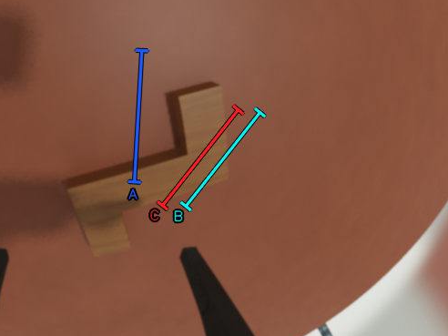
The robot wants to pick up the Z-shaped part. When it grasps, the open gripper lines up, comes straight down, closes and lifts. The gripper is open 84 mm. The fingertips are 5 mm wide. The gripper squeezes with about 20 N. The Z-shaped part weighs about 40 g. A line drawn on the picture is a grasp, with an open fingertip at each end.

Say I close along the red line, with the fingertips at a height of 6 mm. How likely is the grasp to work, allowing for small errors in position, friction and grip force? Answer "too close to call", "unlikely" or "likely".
unlikely
